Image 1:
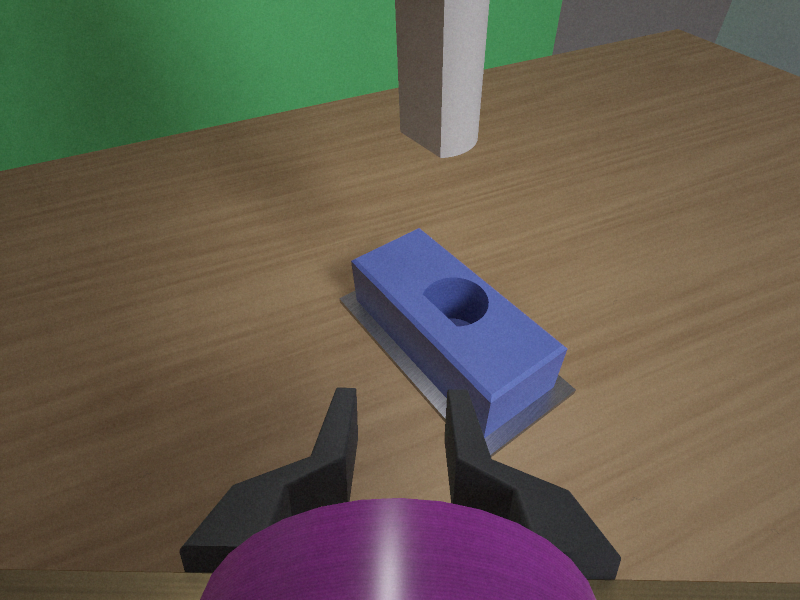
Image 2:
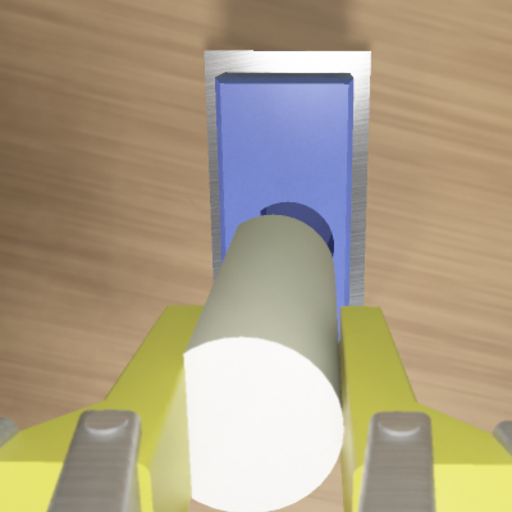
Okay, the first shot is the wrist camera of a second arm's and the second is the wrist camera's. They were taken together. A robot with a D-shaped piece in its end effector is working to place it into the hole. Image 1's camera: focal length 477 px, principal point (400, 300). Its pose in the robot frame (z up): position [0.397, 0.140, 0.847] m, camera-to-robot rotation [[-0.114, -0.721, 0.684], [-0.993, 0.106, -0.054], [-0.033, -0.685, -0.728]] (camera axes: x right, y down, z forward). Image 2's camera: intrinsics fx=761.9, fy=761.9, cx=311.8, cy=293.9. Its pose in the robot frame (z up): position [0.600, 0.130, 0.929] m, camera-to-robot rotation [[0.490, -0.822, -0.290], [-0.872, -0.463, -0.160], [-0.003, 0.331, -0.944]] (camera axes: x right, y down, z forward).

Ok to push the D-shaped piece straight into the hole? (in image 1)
Not yet. Move the D-shaped piece 9.8 mm right and 10.0 mm closer to the camera. Then slide it straight in.
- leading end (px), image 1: (437, 137)
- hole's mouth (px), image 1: (454, 300)
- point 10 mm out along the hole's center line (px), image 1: (456, 284)
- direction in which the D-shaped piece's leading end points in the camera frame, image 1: [0.04, 0.68, 0.73]
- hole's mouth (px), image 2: (288, 247)
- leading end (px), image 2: (274, 274)
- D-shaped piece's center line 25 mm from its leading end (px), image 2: (266, 313)
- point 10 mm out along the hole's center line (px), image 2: (287, 255)
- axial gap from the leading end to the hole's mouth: 72.1 mm
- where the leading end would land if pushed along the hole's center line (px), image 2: (285, 204)
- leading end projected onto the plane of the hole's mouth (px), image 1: (433, 283)
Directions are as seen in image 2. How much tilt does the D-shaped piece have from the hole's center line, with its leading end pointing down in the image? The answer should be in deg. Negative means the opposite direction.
0.0
